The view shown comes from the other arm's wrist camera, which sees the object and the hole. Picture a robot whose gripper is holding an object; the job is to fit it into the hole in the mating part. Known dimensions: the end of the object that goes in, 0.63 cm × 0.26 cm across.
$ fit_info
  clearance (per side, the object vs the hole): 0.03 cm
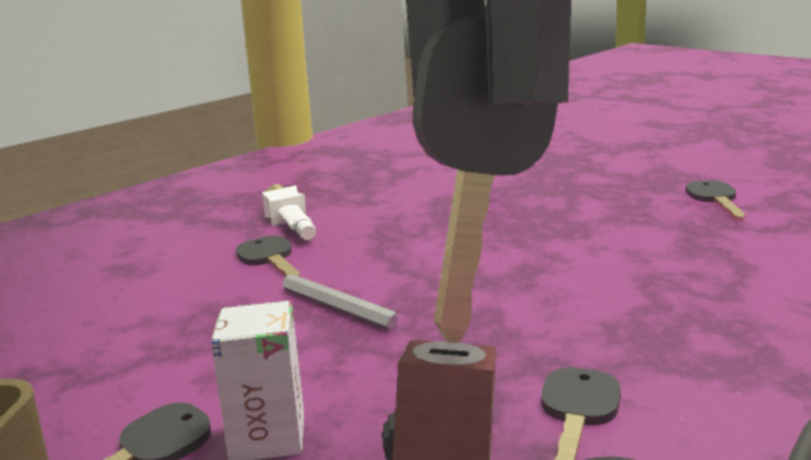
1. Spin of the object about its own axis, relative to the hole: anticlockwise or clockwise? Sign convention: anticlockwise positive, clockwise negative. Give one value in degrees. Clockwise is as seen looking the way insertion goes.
32

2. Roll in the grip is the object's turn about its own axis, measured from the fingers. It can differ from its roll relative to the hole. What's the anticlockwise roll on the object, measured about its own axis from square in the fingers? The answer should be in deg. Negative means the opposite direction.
-21

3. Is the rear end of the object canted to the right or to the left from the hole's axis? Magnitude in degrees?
6° right

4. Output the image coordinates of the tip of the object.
[450, 340]

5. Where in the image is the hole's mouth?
[449, 352]

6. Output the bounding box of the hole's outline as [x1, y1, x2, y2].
[428, 348, 469, 357]

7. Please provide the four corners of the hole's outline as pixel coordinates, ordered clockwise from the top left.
[430, 348], [469, 351], [468, 357], [428, 353]

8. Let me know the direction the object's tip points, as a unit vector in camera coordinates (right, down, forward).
[-0.15, 0.99, 0.02]

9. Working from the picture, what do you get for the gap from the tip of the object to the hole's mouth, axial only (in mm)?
2

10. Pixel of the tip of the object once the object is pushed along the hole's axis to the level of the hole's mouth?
[450, 352]

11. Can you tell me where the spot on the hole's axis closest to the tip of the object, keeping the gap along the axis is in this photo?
[449, 340]
